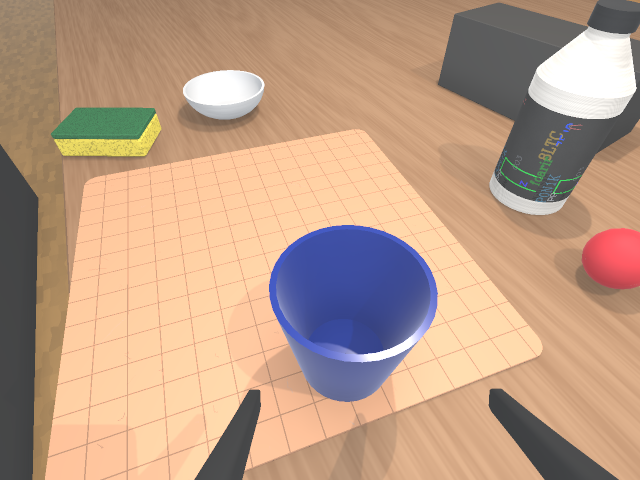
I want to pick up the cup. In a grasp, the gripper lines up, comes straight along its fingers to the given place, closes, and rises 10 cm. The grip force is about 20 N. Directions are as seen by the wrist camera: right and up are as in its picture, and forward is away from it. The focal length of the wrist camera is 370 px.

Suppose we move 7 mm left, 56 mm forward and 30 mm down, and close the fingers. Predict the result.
The fingers miss it, and close on air.

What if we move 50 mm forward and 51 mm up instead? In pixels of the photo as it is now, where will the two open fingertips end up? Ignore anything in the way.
(276, 253) and (443, 253)

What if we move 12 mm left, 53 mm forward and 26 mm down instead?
(253, 406) and (417, 405)

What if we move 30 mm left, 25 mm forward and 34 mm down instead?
(199, 452) and (392, 451)
